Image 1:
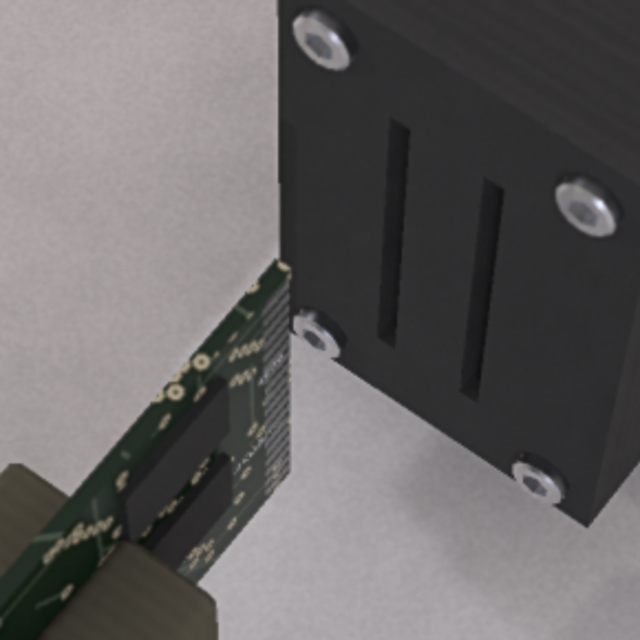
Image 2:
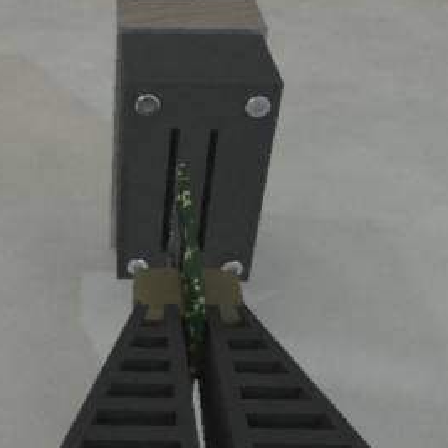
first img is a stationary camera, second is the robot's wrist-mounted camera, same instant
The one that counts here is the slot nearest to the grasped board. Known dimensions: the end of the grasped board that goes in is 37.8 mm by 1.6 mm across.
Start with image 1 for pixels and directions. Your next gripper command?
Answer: It's lined up and straight, so push it straight in.
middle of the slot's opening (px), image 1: (392, 240)
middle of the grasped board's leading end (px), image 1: (284, 370)
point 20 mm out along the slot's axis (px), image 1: (257, 400)
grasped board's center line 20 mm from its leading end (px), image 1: (144, 537)
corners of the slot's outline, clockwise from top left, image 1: (389, 116), (410, 129), (395, 349), (377, 337)
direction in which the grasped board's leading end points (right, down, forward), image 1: [0.60, -0.74, 0.30]
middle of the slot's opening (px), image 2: (169, 193)
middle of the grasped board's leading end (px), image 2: (174, 231)
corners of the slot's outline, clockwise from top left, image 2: (170, 128), (179, 128), (168, 251), (160, 251)
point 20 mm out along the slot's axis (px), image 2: (175, 240)
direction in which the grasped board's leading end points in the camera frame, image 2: [0.02, -0.59, 0.80]
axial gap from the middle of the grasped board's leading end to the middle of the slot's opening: 16.2 mm
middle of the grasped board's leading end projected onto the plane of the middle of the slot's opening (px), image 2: (170, 193)
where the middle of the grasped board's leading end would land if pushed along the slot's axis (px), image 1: (393, 241)
